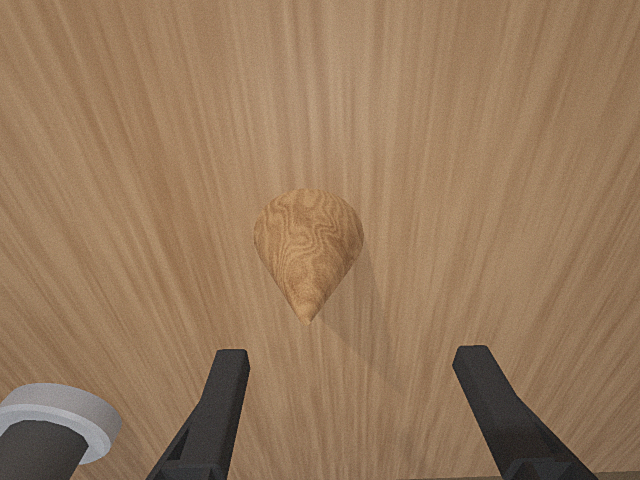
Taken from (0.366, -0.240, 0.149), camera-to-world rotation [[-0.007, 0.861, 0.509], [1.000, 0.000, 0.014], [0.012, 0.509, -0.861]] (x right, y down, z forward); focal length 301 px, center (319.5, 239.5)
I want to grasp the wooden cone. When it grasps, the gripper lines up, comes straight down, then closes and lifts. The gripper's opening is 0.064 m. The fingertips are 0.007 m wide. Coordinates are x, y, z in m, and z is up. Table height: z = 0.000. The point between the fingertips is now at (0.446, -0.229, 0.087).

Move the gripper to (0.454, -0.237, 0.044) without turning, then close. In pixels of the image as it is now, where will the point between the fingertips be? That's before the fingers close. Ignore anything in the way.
(322, 289)

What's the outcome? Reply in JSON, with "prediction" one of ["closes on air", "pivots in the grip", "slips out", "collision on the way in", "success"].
{"prediction": "success"}

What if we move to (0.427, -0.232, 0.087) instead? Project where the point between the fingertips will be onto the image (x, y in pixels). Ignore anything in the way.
(346, 312)

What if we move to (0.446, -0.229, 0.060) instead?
(344, 299)
